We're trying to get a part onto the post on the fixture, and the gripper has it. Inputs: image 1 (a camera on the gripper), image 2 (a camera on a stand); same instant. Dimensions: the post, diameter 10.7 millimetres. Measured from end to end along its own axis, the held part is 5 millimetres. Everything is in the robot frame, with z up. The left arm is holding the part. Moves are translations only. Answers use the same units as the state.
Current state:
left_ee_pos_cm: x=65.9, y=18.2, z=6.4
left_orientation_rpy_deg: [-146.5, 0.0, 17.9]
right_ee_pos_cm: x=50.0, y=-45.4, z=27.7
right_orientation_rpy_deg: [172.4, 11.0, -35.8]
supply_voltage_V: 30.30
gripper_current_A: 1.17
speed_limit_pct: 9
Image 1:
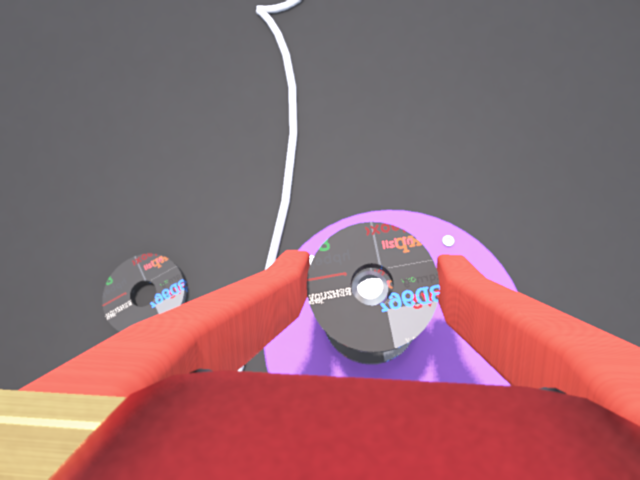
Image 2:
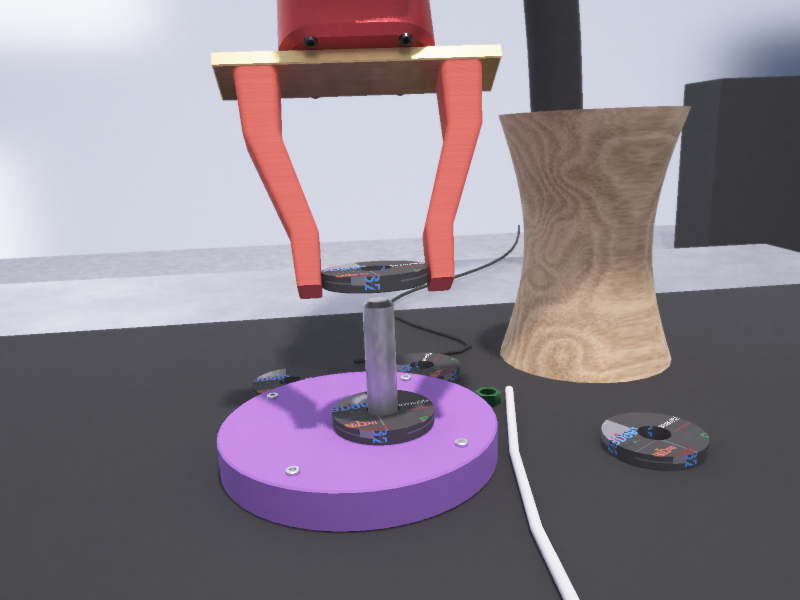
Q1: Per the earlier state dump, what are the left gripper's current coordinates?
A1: x=65.9, y=18.2, z=6.4
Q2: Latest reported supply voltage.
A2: 30.30 V
